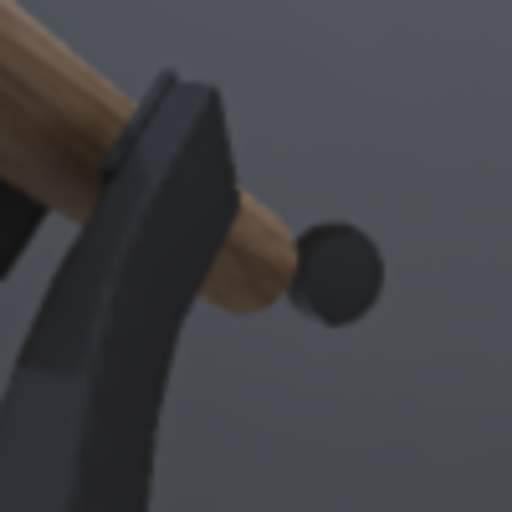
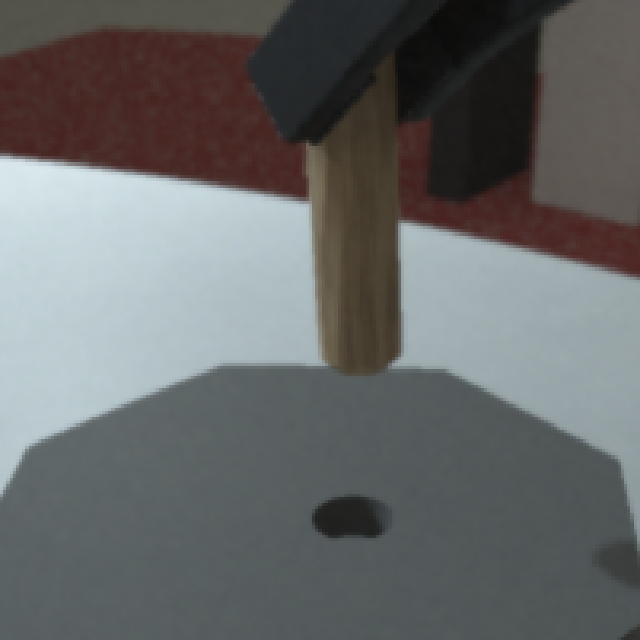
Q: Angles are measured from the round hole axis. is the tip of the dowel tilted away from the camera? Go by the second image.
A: no
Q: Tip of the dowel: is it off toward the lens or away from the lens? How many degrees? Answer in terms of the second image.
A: Toward the lens, 5°
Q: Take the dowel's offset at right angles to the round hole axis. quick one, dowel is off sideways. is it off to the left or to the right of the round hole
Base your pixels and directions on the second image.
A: to the right
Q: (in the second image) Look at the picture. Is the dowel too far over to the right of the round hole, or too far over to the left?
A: right
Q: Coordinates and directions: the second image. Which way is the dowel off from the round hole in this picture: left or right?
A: right
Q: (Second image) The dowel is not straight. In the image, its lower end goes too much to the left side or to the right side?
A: right
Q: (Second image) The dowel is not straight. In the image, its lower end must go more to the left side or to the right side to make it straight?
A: left
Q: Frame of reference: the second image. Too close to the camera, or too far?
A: Too close.
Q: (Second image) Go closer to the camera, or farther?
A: Farther.
